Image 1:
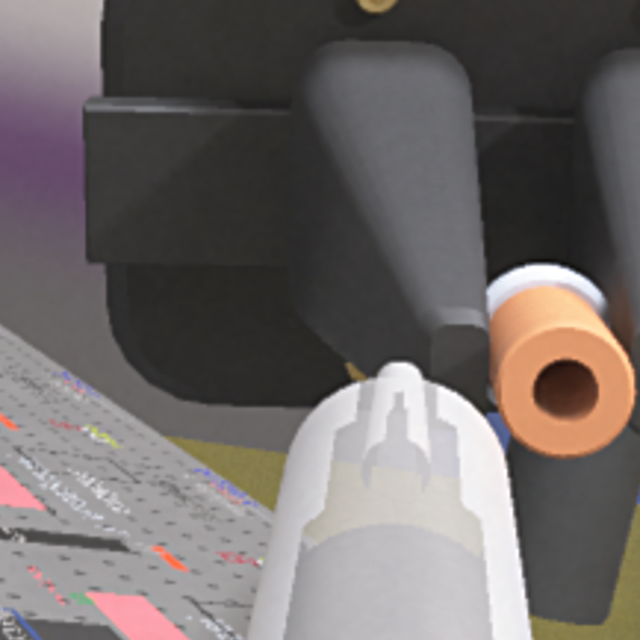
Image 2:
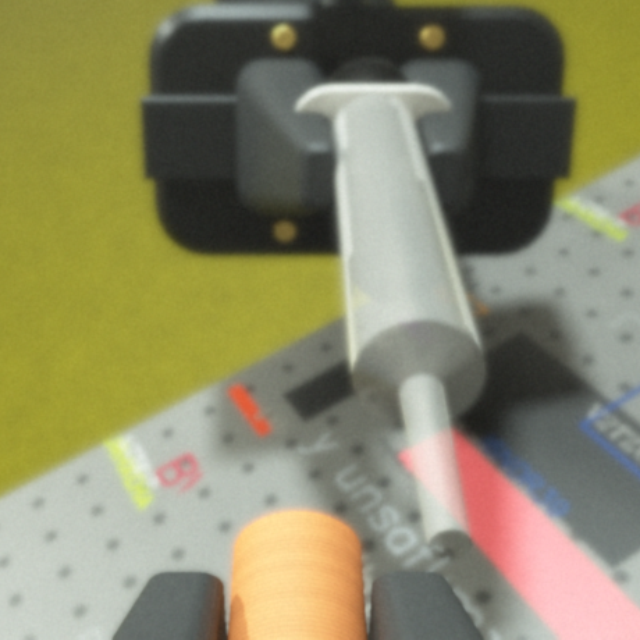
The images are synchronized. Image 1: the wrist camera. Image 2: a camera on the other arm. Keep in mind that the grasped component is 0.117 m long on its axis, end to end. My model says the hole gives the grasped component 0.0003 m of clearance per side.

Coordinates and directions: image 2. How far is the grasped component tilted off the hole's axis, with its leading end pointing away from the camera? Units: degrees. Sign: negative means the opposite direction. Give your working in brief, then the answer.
Leading end at (449, 544)
50 mm back along its center line: (398, 266)
If it were straight, that would be at (398, 236)
The difference has a component of 28.8 px further from the camera
At about 6.18 px/mm, that's 28.8 / 6.18 = 4.7 mm
Its back end leans asin(4.7 / 50) = 5° that way, so its leading end points nearer to the camera
So: -5
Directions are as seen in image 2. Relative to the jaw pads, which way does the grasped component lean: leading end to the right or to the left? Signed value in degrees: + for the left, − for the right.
0
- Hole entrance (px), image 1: (565, 391)
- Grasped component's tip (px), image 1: (399, 385)
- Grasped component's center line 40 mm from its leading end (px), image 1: (392, 566)
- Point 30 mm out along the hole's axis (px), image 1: (606, 476)
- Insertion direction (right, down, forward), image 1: [0.00, -0.14, 0.99]
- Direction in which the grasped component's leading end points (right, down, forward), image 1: [0.01, -0.23, 0.97]
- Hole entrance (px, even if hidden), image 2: (297, 549)
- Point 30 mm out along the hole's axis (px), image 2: (297, 333)
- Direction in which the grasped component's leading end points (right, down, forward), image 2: [-0.01, 0.53, -0.85]
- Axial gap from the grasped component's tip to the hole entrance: 0.3 mm
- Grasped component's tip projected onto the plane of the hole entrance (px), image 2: (450, 547)
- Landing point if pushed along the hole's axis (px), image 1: (399, 384)
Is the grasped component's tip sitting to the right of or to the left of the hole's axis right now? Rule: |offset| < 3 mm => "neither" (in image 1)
Left
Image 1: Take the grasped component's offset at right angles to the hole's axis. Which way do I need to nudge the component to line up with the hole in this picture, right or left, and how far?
Right, 13.3 mm
